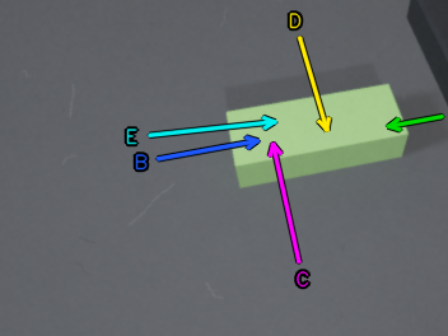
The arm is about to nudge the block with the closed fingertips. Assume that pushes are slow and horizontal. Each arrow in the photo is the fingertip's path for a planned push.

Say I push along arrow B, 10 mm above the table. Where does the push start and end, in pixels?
From (158, 158) to (257, 140)

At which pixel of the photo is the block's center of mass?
(315, 134)

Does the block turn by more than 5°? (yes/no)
no
